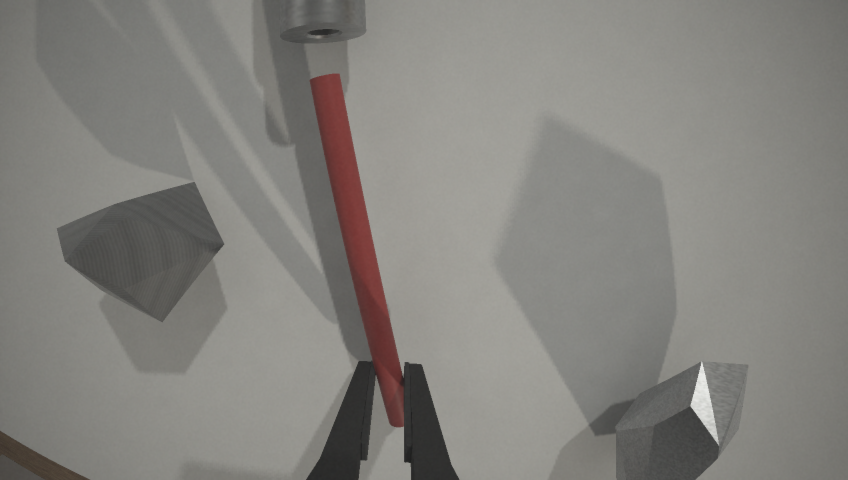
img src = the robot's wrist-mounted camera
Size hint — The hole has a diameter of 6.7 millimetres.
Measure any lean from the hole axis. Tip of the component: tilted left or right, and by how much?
Left by 8°
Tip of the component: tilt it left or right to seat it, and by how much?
Right by 8°
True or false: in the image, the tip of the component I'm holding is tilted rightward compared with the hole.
False
